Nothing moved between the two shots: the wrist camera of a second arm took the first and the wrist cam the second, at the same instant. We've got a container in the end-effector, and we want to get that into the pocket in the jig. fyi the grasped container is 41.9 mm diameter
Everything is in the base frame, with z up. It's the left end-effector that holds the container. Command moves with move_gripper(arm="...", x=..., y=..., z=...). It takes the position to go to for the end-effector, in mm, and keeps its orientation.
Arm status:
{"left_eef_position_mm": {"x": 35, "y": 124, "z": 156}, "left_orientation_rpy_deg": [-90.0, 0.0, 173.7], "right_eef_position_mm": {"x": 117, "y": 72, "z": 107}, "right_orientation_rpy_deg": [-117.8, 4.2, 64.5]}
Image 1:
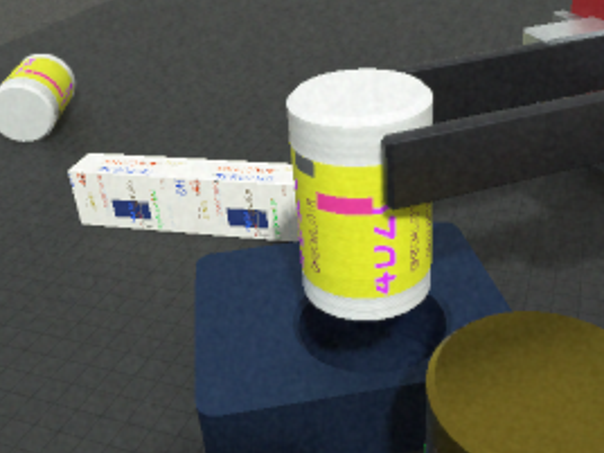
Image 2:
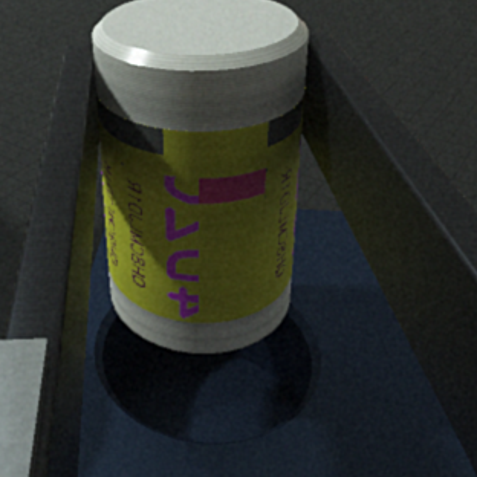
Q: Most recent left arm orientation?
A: [-90.0, 0.0, 173.7]

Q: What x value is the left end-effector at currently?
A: 35

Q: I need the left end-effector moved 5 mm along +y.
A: move_gripper(arm="left", x=35, y=129, z=156)

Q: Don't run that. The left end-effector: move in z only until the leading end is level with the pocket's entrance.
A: move_gripper(arm="left", x=35, y=124, z=141)
